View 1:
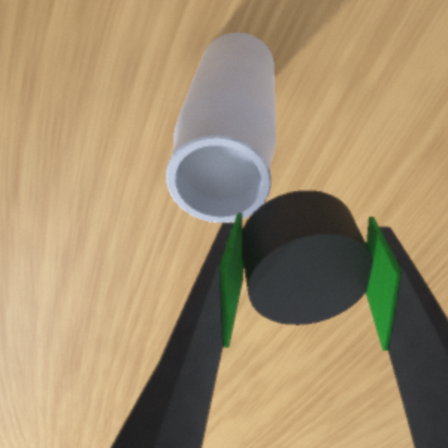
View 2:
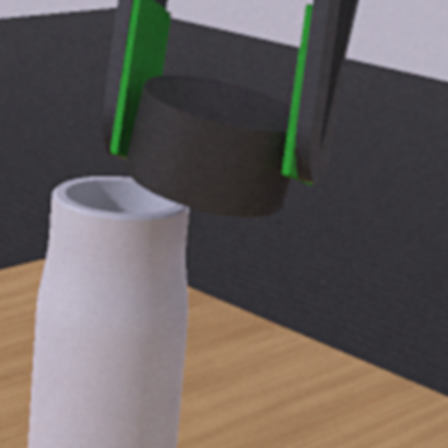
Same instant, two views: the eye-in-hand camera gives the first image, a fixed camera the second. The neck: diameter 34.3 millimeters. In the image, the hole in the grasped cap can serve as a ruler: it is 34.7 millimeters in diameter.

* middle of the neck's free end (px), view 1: (218, 183)
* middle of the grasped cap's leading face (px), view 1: (298, 237)
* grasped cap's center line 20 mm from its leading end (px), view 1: (312, 282)
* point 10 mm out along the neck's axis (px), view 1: (215, 201)
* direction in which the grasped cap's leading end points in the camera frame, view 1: [-0.17, -0.62, 0.76]
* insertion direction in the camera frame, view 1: [-0.01, -0.64, 0.77]
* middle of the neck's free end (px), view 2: (120, 195)
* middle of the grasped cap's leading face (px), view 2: (203, 184)
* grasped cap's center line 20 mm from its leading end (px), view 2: (224, 104)
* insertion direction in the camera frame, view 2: [-0.05, 0.97, 0.23]
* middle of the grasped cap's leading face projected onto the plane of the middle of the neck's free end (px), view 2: (199, 229)
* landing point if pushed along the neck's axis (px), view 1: (296, 216)
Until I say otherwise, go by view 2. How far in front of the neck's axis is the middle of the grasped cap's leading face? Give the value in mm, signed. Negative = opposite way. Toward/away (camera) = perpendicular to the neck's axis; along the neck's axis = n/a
21.4
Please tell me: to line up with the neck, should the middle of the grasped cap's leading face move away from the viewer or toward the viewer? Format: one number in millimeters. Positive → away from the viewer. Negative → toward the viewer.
21.4
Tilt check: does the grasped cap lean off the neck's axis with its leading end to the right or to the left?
left
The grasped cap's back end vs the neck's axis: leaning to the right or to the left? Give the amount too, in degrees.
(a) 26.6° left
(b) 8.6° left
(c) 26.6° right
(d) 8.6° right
d
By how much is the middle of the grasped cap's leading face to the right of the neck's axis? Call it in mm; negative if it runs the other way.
19.6
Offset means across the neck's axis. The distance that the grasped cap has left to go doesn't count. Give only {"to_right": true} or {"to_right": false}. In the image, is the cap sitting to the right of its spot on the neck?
{"to_right": true}
